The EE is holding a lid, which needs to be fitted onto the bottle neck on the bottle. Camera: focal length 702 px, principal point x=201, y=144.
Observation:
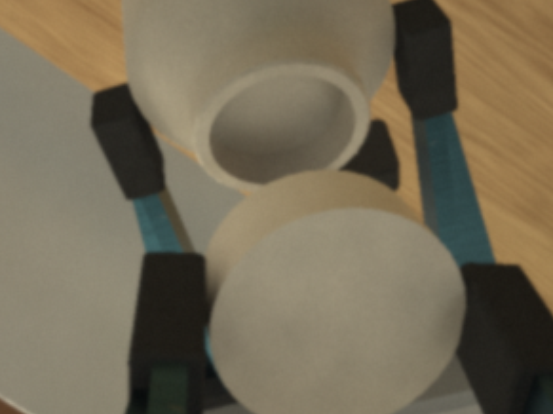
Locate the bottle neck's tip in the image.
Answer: x=282, y=133
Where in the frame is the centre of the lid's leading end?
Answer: x=315, y=276
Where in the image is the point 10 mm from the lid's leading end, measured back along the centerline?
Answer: x=329, y=307
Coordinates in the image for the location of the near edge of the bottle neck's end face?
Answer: x=264, y=68
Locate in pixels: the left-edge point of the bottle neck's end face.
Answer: x=199, y=157
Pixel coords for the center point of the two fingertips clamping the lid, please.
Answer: x=327, y=293
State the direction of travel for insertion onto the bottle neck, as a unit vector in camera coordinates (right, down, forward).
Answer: [-0.11, -0.69, 0.72]
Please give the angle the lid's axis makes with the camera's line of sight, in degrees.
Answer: 34 deg
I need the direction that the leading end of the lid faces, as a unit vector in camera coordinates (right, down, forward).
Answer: [-0.10, -0.34, 0.94]
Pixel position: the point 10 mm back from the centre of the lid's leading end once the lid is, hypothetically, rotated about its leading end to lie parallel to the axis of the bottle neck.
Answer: x=328, y=324
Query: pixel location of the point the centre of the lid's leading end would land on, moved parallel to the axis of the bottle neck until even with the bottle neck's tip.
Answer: x=281, y=157
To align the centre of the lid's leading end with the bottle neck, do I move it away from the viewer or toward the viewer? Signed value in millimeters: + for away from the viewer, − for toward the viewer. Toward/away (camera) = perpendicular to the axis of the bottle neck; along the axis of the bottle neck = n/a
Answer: -6.7
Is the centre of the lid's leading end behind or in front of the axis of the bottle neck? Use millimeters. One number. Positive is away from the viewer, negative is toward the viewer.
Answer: 6.7
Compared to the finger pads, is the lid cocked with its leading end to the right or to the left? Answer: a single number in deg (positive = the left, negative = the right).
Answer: 6
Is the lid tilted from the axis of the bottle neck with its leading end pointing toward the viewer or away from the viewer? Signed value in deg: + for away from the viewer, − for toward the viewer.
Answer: 23
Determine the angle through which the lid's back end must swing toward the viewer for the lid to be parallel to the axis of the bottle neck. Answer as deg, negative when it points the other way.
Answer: -23
